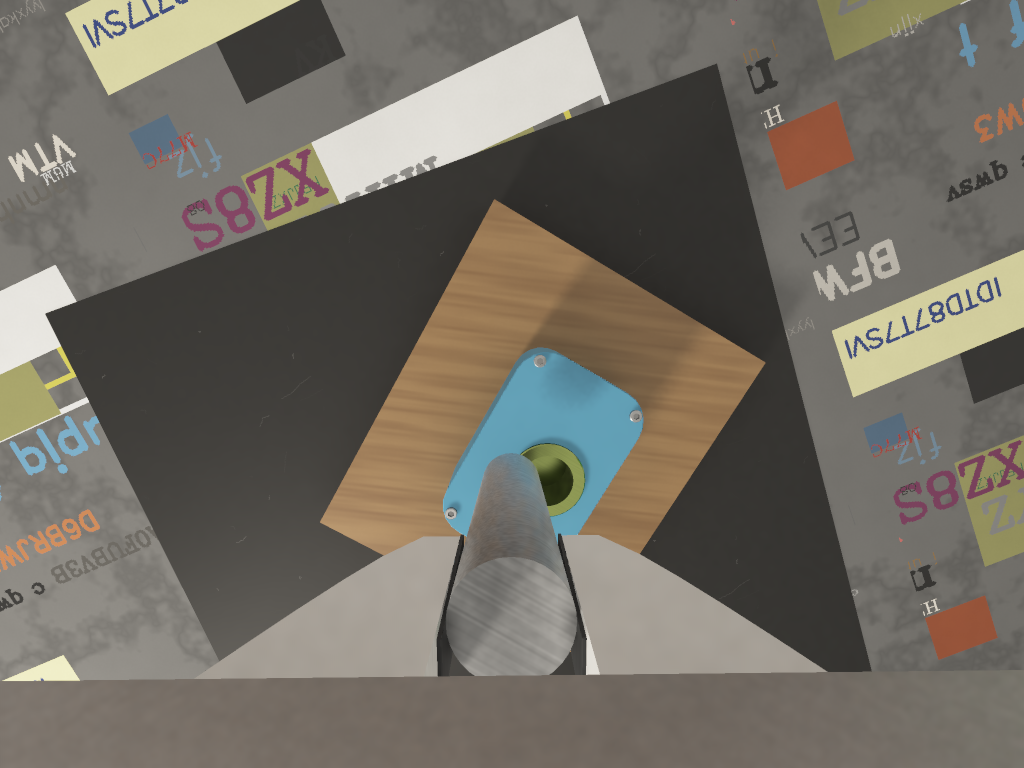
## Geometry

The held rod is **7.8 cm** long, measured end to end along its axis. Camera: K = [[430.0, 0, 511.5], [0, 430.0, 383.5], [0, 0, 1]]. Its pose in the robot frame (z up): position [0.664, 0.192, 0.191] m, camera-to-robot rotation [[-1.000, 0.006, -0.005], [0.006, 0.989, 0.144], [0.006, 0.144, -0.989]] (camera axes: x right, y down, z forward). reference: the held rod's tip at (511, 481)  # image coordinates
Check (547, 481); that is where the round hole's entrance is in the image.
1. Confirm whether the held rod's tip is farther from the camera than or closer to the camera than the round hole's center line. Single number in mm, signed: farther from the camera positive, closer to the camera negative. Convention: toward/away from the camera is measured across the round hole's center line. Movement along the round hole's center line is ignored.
-7.5
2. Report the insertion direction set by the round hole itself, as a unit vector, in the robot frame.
[0.00, 0.00, -1.00]
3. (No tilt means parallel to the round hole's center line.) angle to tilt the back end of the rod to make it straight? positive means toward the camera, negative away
-7°
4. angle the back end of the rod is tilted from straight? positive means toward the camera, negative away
+7°
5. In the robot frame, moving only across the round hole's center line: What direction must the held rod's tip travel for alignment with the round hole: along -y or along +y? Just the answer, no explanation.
+y
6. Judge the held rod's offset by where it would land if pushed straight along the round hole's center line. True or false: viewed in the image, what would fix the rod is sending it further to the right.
True
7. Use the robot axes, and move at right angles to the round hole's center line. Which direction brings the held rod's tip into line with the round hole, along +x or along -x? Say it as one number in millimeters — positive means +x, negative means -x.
-12.9
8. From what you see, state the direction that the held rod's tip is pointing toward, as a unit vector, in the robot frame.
[0.00, 0.12, -0.99]
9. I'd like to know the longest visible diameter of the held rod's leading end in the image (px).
56 px
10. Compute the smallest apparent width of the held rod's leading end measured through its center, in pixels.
56 px
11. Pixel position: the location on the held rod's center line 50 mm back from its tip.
(511, 542)
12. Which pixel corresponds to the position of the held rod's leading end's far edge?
(514, 509)
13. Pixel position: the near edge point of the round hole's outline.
(544, 456)
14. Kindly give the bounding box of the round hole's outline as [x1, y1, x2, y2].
[521, 456, 573, 505]
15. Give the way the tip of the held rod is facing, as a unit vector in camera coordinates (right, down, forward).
[0.00, -0.02, 1.00]
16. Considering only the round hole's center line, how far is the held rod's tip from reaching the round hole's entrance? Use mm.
15.0 mm
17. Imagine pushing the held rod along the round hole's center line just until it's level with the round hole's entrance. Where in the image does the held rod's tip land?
(510, 465)
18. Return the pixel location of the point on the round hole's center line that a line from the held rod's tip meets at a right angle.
(551, 498)
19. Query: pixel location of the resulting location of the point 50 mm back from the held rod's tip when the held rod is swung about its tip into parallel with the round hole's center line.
(511, 571)
